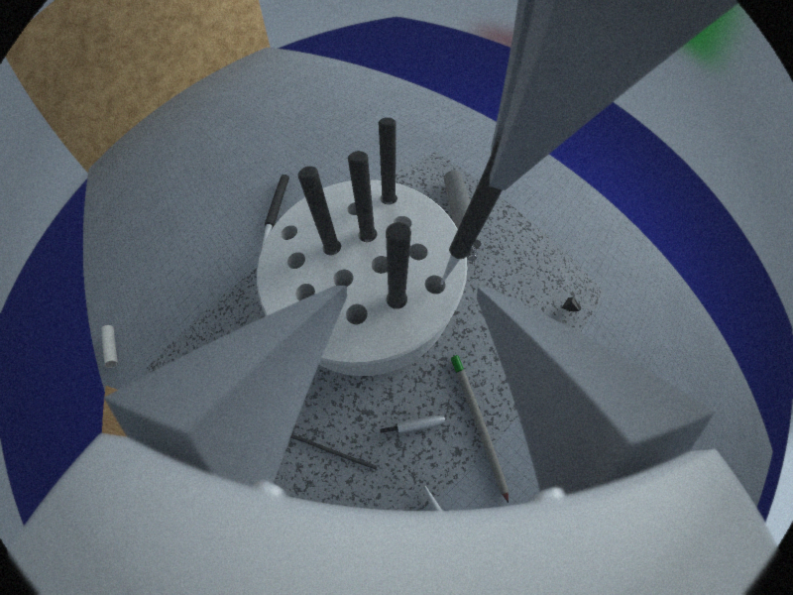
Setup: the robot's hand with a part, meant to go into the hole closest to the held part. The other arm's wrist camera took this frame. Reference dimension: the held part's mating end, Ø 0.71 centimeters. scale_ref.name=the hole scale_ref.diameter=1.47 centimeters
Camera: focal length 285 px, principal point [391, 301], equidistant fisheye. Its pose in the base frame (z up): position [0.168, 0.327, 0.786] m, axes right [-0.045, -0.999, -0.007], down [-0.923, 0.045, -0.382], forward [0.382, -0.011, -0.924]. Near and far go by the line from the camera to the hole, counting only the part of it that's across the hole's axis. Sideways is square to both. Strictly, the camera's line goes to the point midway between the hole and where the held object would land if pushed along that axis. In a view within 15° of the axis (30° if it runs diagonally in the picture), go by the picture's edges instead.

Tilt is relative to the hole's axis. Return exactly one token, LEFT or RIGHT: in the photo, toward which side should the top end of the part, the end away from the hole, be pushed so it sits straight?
LEFT

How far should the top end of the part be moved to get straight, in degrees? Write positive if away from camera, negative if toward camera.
-7°

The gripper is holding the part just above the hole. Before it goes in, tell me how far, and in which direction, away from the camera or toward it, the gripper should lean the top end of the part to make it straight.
7 degrees, toward the camera

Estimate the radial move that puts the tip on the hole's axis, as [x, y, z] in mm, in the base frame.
[0.6, 4.2, 0.0]

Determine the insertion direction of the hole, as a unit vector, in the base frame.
[0.00, 0.00, -1.00]

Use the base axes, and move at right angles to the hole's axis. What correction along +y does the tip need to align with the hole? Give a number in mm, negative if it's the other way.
4.2

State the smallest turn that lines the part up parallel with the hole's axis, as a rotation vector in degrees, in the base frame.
[-8, -5, 0]
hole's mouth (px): [435, 284]
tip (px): [441, 283]
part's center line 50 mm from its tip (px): [465, 237]
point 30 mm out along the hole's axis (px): [441, 262]
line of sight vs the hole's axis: 27 deg
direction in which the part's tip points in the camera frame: [-0.12, 0.46, 0.88]
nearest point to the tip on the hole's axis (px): [435, 283]
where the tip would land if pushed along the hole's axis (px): [441, 285]
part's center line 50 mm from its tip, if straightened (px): [455, 243]
